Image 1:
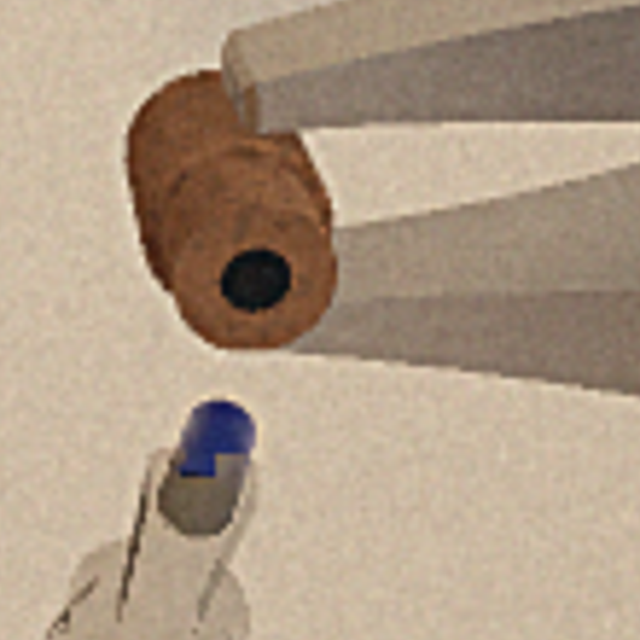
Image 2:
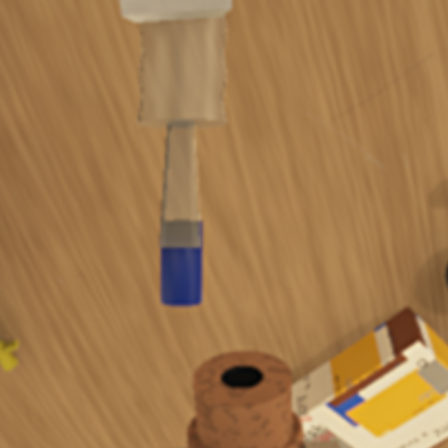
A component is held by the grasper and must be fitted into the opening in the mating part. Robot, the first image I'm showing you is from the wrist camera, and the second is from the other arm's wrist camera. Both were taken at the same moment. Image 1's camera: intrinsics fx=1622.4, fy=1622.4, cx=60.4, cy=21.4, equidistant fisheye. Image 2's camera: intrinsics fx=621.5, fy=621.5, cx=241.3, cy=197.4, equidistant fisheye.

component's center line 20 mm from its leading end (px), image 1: (166, 589)
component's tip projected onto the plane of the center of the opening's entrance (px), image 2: (187, 362)
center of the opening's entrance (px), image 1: (255, 280)
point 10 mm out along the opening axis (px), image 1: (278, 347)
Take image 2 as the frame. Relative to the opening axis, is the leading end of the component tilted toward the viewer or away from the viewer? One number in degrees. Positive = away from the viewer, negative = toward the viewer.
-17
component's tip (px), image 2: (181, 303)
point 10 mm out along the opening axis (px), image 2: (238, 307)
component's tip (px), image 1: (221, 429)
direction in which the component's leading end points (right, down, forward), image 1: [0.25, -0.27, 0.93]
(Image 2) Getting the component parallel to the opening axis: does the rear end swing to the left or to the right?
left
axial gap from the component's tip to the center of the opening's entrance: 9 mm
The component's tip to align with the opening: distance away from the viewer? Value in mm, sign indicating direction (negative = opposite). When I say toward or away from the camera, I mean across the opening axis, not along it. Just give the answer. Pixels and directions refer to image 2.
-4
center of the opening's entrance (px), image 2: (242, 376)
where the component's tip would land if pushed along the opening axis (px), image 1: (205, 366)
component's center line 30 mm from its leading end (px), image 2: (182, 63)
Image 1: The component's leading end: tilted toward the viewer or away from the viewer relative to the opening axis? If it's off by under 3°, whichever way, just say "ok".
away
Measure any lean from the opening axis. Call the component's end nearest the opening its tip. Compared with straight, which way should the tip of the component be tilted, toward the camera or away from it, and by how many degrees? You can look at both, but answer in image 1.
Toward the camera, 7°
